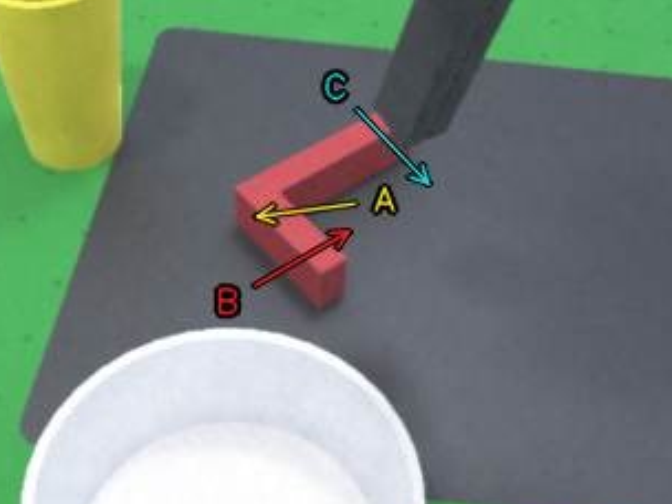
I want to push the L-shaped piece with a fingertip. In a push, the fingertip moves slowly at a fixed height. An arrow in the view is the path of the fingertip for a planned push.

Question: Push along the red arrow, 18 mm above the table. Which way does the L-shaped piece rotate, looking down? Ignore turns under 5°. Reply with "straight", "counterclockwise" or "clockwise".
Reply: counterclockwise
